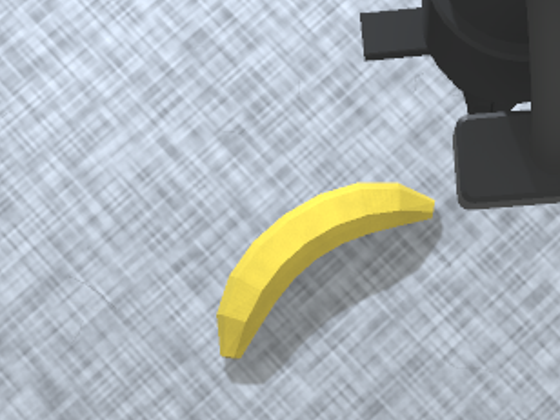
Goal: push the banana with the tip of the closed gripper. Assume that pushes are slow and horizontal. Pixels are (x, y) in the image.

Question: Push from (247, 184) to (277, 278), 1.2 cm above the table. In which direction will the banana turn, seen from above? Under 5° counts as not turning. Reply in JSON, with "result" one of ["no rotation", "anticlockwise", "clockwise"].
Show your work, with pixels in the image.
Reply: In the image, it goes mostly down.
The center of mass is at (307, 247).
The push's line passes left of the center of mass.
Pushing down, left of the center of mass, turns it counterclockwise.
Answer: {"result": "anticlockwise"}
